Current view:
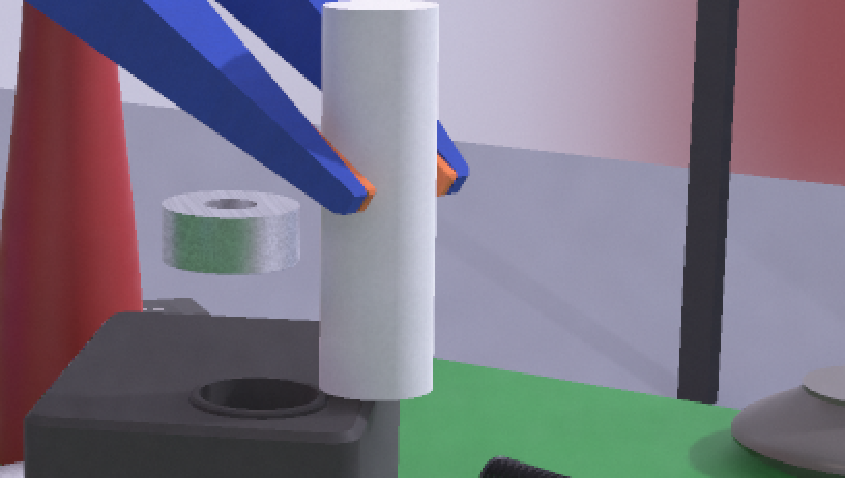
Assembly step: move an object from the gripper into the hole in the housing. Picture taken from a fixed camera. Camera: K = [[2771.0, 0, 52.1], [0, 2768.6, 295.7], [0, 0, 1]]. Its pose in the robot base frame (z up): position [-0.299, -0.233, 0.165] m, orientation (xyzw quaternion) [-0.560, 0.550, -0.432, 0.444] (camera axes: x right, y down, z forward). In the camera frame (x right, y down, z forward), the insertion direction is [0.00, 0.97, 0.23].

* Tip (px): [375, 387]
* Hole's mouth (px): [258, 393]
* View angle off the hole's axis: 74.6°
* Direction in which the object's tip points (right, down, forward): [0.01, 0.98, 0.20]
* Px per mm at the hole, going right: 6.9
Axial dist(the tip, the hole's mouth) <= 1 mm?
Yes
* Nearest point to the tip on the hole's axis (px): [258, 390]
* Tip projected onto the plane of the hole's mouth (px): [375, 390]
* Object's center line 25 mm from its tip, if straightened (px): [379, 220]
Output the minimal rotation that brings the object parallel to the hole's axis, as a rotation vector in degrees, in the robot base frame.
[0, -2, 0]
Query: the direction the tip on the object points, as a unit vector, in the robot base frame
[-0.04, -0.01, -1.00]
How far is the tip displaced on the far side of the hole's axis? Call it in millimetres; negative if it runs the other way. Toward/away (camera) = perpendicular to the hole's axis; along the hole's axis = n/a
3.2
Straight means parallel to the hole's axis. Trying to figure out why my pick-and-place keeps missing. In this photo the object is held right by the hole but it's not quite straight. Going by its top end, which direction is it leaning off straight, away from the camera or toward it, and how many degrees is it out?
Away from the camera, 2.0°
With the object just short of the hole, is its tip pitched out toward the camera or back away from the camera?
Out toward the camera
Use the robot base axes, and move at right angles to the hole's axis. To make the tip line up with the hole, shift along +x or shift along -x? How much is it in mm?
1.8 mm -x
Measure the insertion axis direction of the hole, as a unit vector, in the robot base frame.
[0.00, 0.00, -1.00]
